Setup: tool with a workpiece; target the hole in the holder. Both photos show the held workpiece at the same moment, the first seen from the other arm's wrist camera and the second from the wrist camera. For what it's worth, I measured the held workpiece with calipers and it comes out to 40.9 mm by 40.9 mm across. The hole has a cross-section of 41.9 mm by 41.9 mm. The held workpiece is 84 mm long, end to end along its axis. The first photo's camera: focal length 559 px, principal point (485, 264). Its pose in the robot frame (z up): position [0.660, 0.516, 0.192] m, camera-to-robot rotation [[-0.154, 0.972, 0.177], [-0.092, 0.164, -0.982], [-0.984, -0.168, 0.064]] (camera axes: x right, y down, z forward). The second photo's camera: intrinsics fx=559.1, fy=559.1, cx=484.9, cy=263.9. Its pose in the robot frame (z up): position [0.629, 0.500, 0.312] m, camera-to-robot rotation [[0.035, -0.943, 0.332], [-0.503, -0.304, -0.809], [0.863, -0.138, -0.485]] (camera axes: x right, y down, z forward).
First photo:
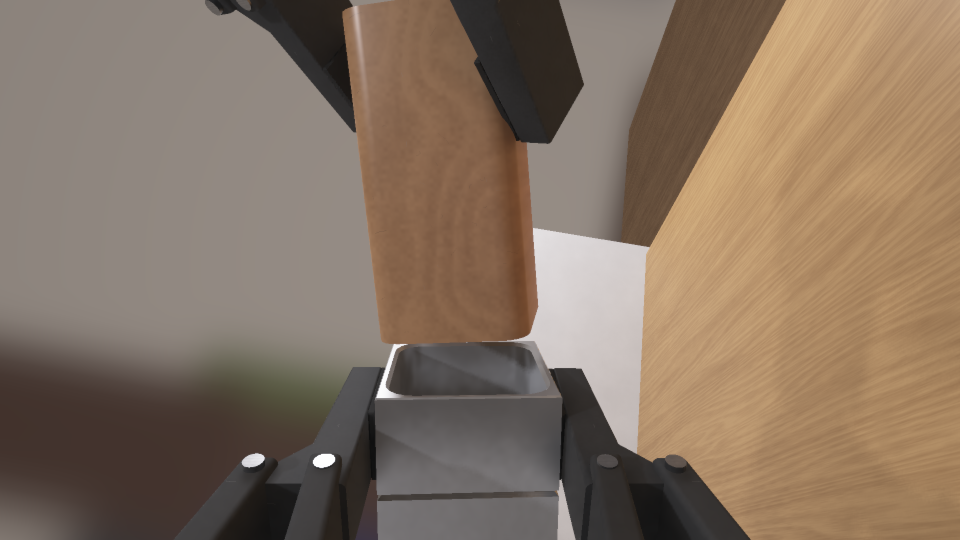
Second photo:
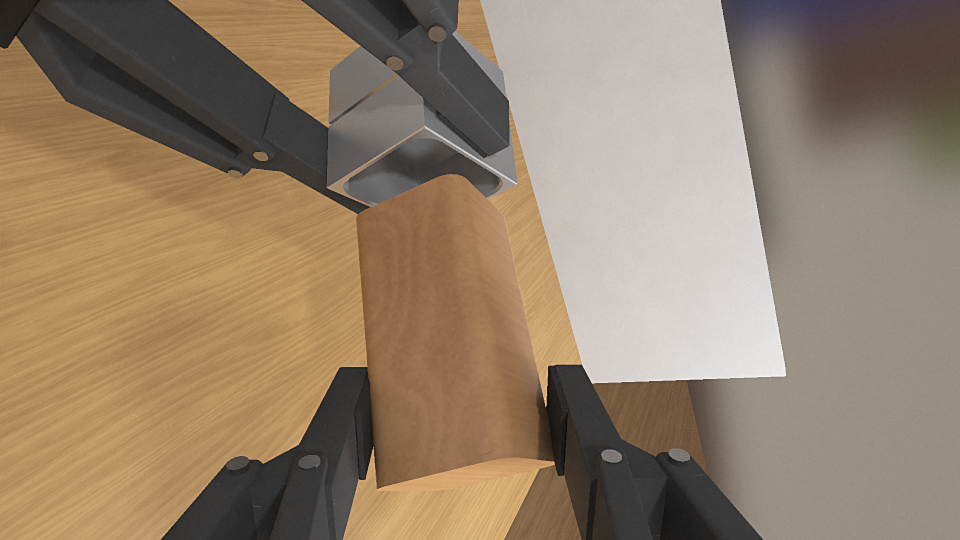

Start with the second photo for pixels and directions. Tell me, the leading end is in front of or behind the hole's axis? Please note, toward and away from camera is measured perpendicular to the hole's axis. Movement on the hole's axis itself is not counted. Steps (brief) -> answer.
The second photo: leading end at (433, 220), hole at (424, 186)
The first photo: leading end at (465, 321), hole at (466, 365)
Let g be the gap along the axis, d the offset away from the second photo's camera, and s the offset to the right in the second photo
s ≈ 2.5 mm
In the second photo it looks 11.5 mm out along the axis: 0.85 g + 0.53 d = 11.5
In the first photo it looks -0.6 mm across the axis (right is positive): 0.66 d - 0.75 s = -0.6
Solving: g = 12.3 mm, d = 1.9 mm
So: Behind

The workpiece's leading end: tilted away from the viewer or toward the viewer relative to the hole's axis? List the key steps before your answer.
Leading end at (433, 220)
50 mm back along its center line: (454, 359)
If it were straight, that would be at (442, 363)
The difference has a component of 2.3 px toward the viewer
At about 0.8 px/mm, that's 2.3 / 0.8 = 2.9 mm
Its rear end leans asin(2.9 / 50) = 3° that way, so its leading end points away from the viewer
So: Away

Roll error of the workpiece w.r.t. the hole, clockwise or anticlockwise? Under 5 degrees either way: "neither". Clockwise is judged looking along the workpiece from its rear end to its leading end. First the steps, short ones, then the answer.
Across its leading end, its midline runs from (384, 240) to (486, 198)
Matched to the hole, that would run from (393, 245) to (478, 192)
So it's rolled about 13° clockwise
So: Clockwise

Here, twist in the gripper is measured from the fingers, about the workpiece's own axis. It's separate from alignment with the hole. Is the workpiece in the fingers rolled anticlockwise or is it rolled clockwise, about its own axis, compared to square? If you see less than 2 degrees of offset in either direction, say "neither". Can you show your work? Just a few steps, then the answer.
Across its leading end, its midline runs from (384, 240) to (486, 198)
Square in the fingers, that would run from (373, 227) to (492, 212)
So it's rolled about 29° anticlockwise
So: Anticlockwise
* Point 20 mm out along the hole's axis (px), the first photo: (467, 298)
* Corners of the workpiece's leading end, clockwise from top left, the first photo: (373, 345), (417, 306), (539, 301), (528, 340)
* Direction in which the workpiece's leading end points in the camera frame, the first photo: [0.08, 0.98, 0.16]
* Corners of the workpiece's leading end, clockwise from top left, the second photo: (347, 217), (456, 168), (510, 222), (415, 260)
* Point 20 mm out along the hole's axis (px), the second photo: (427, 238)
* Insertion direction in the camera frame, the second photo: [-0.09, -0.91, 0.40]
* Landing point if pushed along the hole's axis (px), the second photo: (431, 189)
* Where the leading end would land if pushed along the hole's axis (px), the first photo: (464, 361)

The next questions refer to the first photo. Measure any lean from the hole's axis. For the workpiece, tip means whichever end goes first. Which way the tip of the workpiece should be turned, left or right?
It should be turned to the left.

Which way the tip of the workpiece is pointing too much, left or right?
It points too much to the right.
